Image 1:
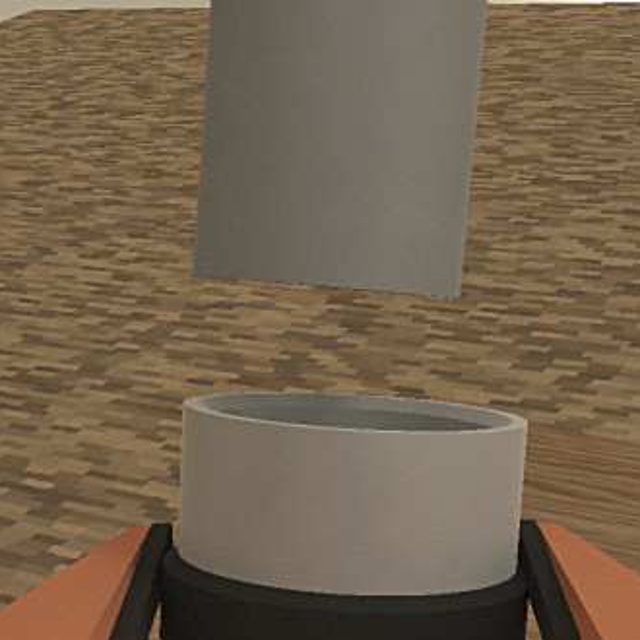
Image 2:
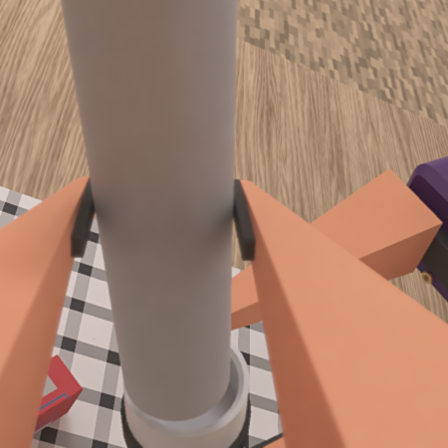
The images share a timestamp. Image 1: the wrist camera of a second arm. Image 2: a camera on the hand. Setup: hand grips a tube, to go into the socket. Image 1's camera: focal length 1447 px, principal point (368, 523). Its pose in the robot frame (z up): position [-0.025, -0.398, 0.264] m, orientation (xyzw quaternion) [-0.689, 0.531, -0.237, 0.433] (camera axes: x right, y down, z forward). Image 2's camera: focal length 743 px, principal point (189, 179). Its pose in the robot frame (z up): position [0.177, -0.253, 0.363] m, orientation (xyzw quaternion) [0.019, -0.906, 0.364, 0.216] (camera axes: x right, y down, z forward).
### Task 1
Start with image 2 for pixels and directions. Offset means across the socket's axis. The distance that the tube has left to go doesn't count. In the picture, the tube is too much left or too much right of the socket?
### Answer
Too much left

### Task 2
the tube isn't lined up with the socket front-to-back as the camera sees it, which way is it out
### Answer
forward, toward the camera

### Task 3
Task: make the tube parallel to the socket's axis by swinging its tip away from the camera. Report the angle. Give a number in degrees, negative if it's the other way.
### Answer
1

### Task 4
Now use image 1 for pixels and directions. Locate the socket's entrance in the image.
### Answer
(356, 410)

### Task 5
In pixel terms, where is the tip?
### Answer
(326, 286)

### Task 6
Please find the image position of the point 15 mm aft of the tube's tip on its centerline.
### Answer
(339, 132)

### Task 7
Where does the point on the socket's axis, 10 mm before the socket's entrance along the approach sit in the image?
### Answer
(362, 307)

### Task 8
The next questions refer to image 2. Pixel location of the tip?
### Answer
(176, 371)

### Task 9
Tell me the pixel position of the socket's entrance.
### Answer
(186, 377)

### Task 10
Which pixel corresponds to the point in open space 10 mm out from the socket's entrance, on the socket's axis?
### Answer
(186, 356)

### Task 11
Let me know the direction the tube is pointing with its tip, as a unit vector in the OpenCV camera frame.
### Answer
[0.03, 0.72, 0.69]

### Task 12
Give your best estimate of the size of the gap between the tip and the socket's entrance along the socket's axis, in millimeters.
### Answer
12

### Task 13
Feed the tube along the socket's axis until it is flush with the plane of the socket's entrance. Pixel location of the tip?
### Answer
(176, 395)

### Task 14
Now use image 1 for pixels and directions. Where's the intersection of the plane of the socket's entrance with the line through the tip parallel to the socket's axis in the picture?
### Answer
(320, 403)
